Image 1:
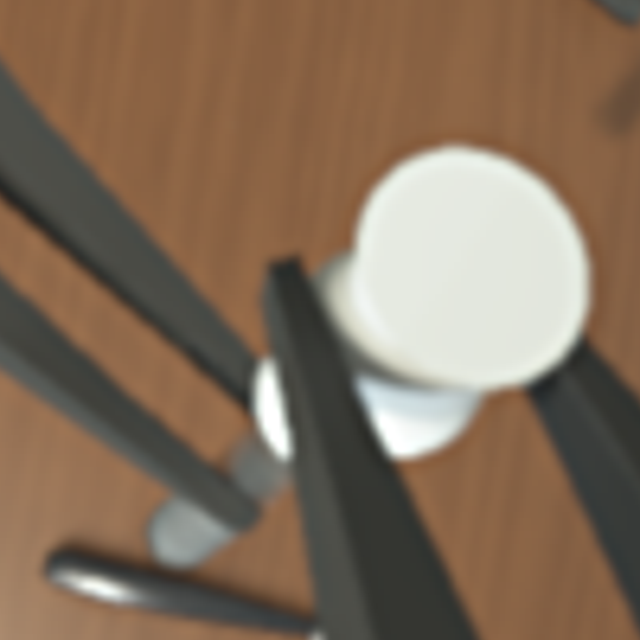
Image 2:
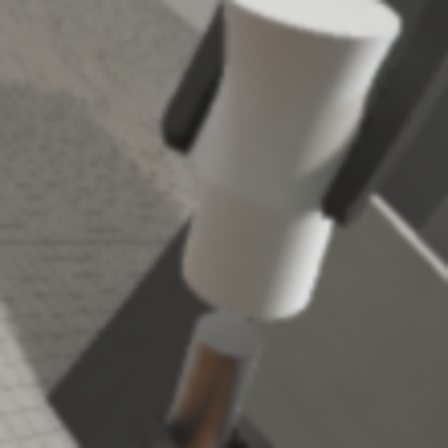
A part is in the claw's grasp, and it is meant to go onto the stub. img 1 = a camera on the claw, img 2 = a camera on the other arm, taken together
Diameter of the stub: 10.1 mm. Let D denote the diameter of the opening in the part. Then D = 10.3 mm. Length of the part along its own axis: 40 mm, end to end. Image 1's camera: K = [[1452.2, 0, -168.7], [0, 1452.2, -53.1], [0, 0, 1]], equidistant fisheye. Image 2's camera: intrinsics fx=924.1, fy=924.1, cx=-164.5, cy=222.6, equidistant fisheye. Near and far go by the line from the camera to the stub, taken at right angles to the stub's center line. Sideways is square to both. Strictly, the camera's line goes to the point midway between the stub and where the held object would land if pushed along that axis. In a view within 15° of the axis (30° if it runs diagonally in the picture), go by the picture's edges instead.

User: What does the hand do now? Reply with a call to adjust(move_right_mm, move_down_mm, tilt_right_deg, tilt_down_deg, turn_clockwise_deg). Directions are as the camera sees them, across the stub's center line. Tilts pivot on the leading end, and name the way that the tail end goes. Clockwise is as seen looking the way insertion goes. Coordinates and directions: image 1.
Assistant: adjust(0.0, 0.0, 0, 0, 0)
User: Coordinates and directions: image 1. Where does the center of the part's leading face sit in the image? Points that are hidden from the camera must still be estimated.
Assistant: [334, 399]
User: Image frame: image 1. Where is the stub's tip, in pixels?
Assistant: [309, 421]
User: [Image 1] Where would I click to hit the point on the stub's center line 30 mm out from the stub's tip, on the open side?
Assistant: [400, 338]
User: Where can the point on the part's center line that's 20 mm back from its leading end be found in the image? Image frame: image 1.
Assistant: [397, 340]
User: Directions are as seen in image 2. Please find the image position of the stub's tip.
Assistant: [229, 333]
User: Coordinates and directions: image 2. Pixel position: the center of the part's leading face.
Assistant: [245, 279]
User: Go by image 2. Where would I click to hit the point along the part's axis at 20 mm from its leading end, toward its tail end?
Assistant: [278, 150]
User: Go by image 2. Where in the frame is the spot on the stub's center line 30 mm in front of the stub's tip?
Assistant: [280, 145]
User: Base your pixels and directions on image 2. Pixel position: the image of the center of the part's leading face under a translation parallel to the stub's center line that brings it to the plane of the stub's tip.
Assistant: [229, 333]
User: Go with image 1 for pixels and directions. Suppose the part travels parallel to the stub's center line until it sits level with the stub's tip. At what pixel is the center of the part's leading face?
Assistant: [309, 421]
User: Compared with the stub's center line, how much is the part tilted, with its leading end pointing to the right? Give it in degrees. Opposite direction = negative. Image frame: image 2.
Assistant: 0
